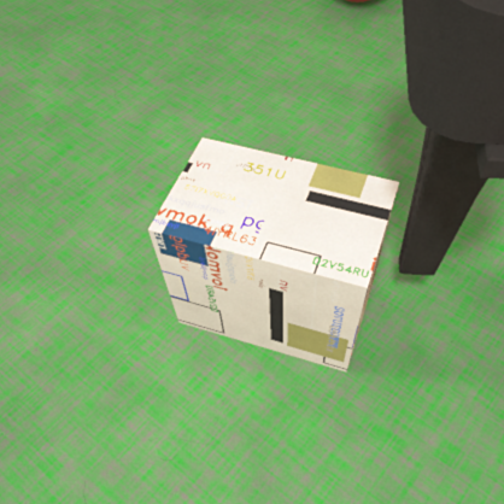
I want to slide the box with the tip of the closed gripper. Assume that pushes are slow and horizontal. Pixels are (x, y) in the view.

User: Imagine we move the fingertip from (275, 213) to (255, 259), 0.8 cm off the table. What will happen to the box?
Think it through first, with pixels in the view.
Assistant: In the view, it goes mostly down.
The center of mass is at (277, 259). Projected to the push's height, it's at (277, 293).
The push's line passes left of the center of mass.
Pushing down, left of the center of mass, turns it counterclockwise.
Answer: It slides, and turns counterclockwise by about 15° (seen from above).
